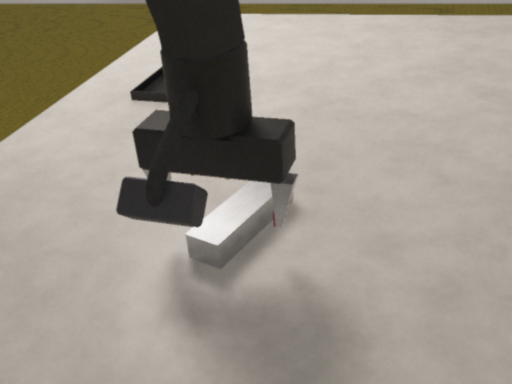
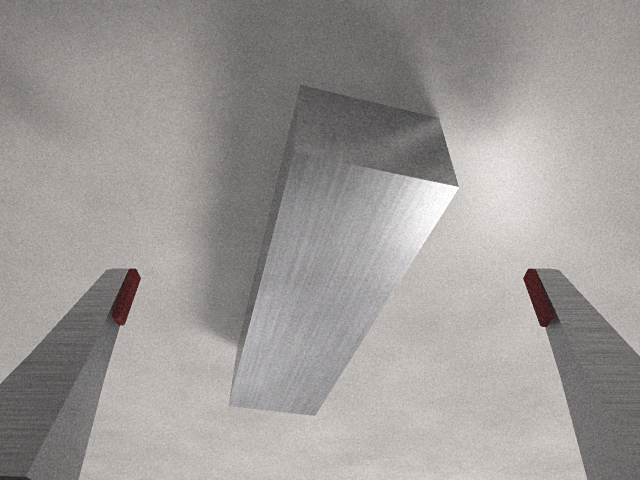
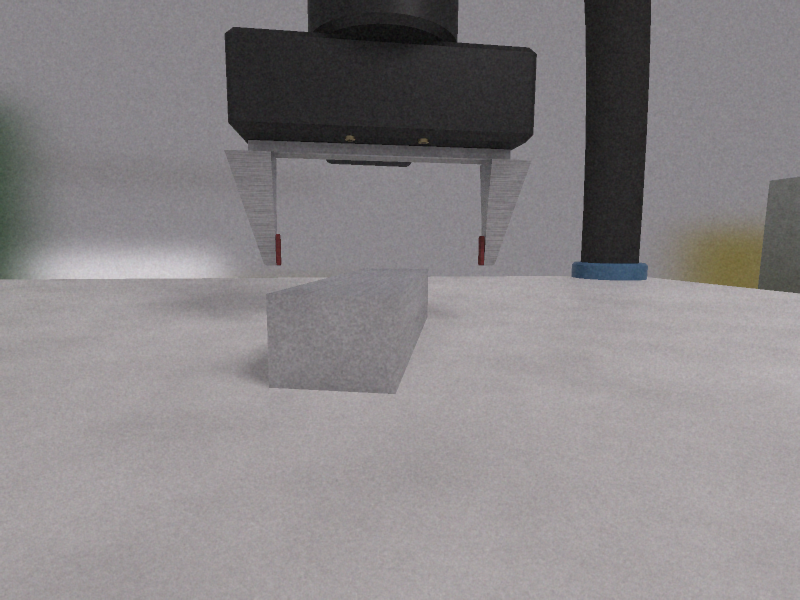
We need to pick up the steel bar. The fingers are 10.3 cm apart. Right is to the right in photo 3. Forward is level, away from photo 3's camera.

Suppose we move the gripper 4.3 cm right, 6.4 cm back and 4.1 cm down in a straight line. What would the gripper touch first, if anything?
The steel bar
